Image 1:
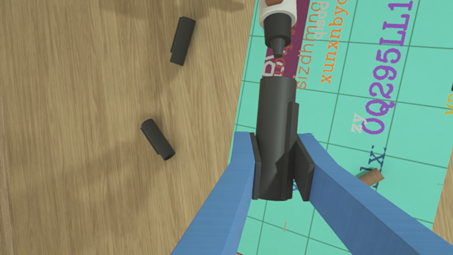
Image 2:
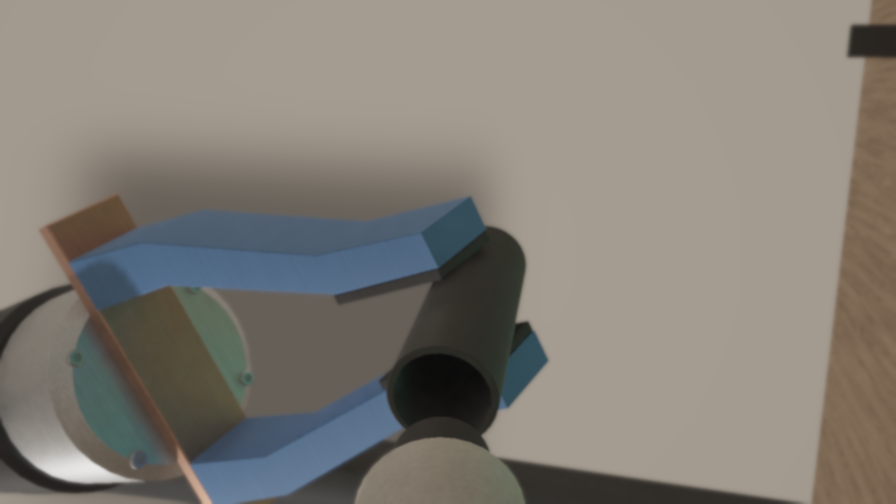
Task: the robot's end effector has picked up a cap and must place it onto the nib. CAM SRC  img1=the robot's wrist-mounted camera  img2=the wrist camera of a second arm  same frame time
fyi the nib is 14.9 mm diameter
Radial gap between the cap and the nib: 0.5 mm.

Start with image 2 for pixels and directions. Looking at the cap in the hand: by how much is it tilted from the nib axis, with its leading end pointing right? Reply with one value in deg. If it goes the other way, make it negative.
-9
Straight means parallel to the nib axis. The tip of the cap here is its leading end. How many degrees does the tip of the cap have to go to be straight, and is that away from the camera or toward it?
8°, toward the camera
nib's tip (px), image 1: (278, 56)
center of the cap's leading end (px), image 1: (278, 80)
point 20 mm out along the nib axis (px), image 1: (278, 92)
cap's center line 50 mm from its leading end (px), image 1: (270, 181)
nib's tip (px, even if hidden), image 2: (441, 436)
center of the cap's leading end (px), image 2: (441, 398)
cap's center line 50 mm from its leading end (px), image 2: (481, 276)
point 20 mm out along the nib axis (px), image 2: (442, 382)
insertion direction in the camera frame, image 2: [0.00, 0.22, -0.97]
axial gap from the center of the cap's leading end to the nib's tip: 13.4 mm
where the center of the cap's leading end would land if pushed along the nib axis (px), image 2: (441, 436)
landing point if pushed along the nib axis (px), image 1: (277, 56)
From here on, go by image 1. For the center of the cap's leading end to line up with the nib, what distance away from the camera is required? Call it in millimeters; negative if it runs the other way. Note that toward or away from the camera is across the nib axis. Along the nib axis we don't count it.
0.0
